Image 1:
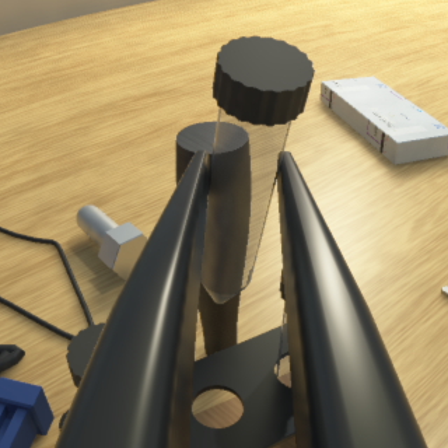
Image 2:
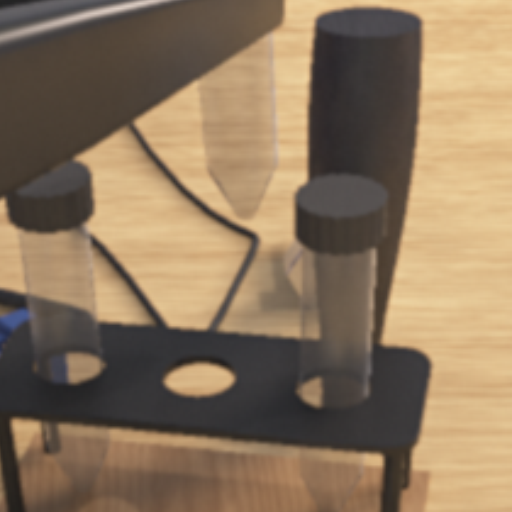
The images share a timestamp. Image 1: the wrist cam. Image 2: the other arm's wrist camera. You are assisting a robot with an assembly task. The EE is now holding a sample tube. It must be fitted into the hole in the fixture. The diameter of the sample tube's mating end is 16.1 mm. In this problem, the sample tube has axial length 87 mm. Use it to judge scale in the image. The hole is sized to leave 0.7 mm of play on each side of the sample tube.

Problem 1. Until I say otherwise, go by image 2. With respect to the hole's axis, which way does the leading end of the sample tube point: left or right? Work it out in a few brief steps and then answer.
Leading end at (245, 215)
30 mm back along its center line: (237, 100)
If it were straight, that would be at (243, 86)
The difference has a component of 6.9 px left
At about 4.65 px/mm, that's 6.9 / 4.65 = 1.5 mm
Its rear end leans asin(1.5 / 30) = 3° that way, so its leading end points right
So: Right
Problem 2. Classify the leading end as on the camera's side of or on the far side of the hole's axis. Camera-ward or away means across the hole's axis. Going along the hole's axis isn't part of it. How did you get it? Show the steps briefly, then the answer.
Image 2: leading end at (245, 215), hole at (199, 375)
Image 1: leading end at (219, 298), hole at (217, 406)
Let g be the gap along the axis, d the offset away from image 2's camera, and s the offset to the right in image 2
s ≈ 12.1 mm
In image 2 it looks 35.8 mm out along the axis: 0.84 g + 0.55 d - 0.01 s = 35.8
In image 1 it looks 0.9 mm across the axis (right is positive): -0.65 d + 0.76 s = 0.9
Solving: g = 34.4 mm, d = 12.8 mm
So: Far side
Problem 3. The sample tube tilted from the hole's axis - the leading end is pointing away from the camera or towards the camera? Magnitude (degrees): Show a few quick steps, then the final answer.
If it were straight, the sample tube would be seen about 63° from end-on
It's seen about 52° from end-on
Its rear end leans 63 - 52 = 11° towards the camera, so its leading end points away from the camera
So: Away, 11°
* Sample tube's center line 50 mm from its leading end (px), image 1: (240, 188)
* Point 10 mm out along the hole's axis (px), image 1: (217, 389)
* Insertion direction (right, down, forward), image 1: [-0.10, 0.81, 0.58]
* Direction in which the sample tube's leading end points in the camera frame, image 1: [-0.20, 0.69, 0.70]
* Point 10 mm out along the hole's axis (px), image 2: (197, 339)
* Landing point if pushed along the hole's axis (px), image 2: (247, 344)
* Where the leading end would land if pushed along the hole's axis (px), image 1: (219, 364)
